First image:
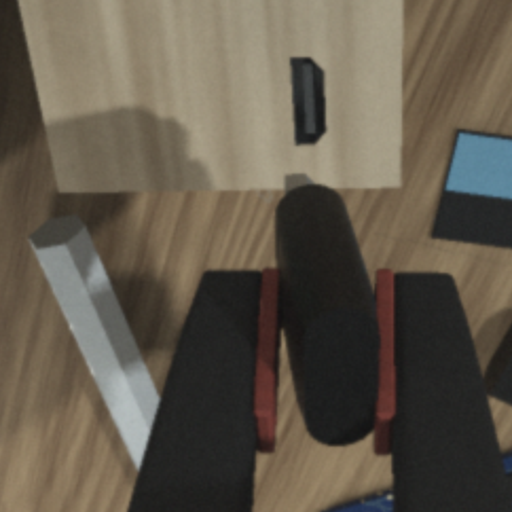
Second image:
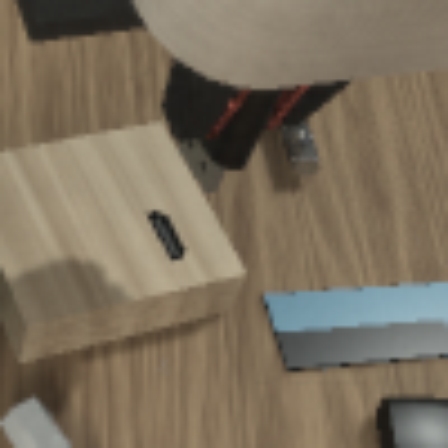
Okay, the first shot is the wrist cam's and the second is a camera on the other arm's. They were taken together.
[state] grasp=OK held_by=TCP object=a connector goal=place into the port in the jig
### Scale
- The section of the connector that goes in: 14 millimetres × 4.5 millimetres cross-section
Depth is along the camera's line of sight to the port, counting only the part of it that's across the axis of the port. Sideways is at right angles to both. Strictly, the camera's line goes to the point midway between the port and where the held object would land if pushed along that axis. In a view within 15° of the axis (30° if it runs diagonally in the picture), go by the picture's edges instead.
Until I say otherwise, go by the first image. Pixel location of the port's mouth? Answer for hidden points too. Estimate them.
(308, 102)
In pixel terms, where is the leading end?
(302, 220)
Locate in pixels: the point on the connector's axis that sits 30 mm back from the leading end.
(334, 349)
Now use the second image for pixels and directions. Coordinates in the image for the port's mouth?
(167, 234)
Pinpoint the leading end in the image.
(199, 170)
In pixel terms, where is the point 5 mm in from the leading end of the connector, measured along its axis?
(207, 152)
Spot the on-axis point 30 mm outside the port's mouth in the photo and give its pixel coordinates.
(196, 146)
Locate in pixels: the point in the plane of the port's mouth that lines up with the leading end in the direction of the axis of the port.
(173, 246)
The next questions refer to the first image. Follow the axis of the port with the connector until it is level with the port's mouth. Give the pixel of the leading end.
(309, 123)
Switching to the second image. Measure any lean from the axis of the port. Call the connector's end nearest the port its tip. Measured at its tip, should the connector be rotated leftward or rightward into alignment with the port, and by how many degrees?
Rightward, 4°
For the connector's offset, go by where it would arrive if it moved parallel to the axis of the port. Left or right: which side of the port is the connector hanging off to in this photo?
right
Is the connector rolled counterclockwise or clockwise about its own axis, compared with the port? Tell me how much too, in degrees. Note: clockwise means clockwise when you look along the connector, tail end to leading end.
clockwise, 2°
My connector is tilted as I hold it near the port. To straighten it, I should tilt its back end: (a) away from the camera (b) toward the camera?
b
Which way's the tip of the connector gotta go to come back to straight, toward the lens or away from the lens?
Away
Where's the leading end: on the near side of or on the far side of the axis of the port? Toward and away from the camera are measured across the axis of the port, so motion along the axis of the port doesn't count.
near side
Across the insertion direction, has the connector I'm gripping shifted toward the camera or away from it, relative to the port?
It has shifted toward the camera.
